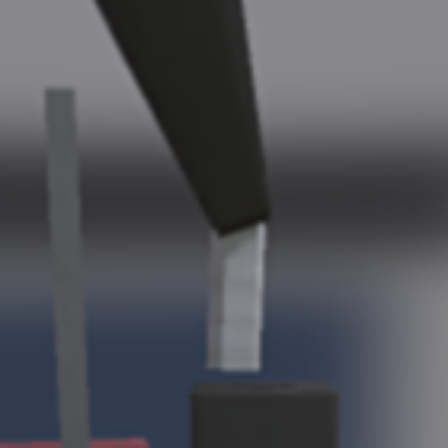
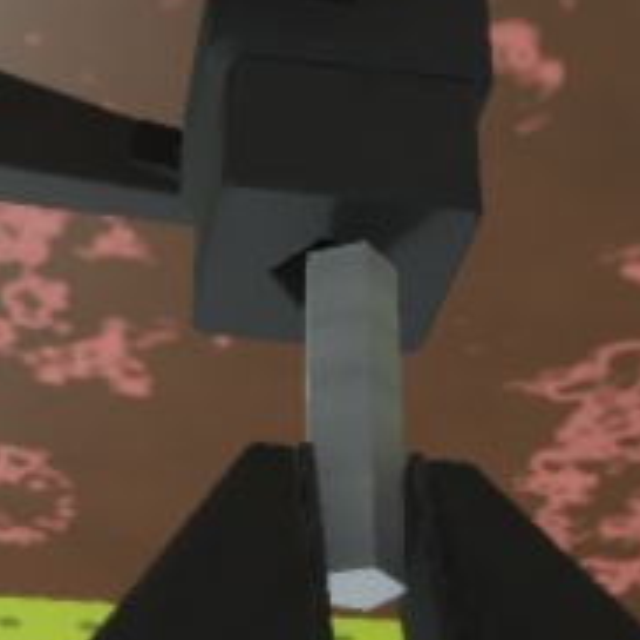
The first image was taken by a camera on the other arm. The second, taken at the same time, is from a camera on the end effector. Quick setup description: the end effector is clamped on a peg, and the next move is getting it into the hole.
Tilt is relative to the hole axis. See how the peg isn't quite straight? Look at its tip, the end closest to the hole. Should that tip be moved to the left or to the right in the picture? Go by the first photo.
Right

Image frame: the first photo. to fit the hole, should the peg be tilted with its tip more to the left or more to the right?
right

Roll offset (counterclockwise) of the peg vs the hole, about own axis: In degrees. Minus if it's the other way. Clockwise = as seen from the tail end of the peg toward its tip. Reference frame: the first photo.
-26

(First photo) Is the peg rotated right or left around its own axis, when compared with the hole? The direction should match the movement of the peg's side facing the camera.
left

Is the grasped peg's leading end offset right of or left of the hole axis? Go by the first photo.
left

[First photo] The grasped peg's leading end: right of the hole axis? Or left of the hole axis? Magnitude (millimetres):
left, 3.9 mm

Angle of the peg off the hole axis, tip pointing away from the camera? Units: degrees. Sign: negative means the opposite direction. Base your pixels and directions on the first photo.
-1
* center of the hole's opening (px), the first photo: (263, 385)
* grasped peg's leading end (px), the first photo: (234, 368)
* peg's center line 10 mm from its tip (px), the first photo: (237, 291)
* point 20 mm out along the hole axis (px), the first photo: (263, 230)
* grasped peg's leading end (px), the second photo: (346, 270)
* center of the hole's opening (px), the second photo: (328, 276)
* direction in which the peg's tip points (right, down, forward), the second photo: [0.05, -0.91, 0.42]
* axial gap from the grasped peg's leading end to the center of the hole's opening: 2.3 mm
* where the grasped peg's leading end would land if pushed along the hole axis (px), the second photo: (346, 245)
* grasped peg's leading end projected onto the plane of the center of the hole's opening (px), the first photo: (234, 385)
